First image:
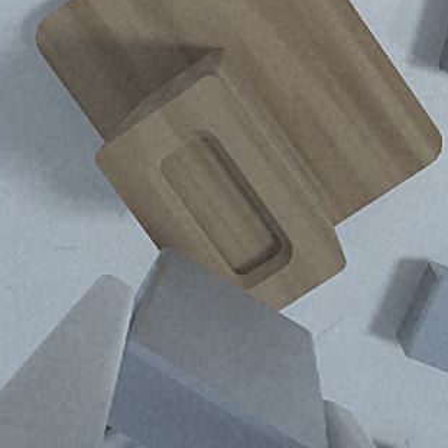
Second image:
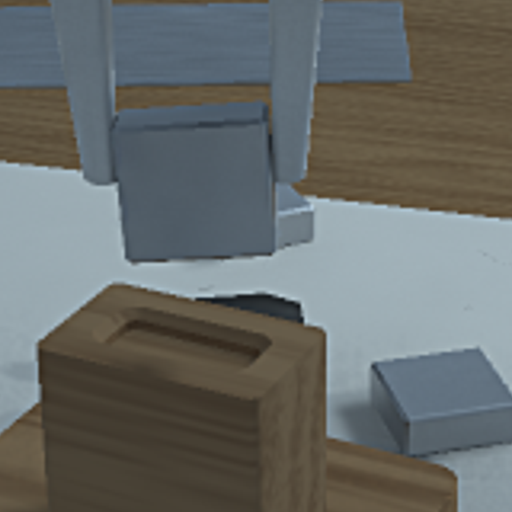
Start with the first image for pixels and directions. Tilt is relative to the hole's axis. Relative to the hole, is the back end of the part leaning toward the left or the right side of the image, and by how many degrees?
Toward the left side, 2 degrees
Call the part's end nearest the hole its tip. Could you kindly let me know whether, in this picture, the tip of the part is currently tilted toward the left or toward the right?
The tip is tilted toward the right.
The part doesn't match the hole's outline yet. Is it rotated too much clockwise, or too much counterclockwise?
It's rotated too much counterclockwise.
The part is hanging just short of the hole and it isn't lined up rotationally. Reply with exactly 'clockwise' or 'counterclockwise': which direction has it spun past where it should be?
counterclockwise
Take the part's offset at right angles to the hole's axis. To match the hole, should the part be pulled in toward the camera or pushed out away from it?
Pulled in
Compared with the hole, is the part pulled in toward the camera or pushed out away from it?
Pushed out
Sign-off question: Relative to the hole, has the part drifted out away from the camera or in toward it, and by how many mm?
Out away from the camera, 7 mm
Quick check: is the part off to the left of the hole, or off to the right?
It's off to the right.
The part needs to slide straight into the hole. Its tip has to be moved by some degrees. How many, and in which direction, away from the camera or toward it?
3 degrees, toward the camera.
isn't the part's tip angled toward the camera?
no
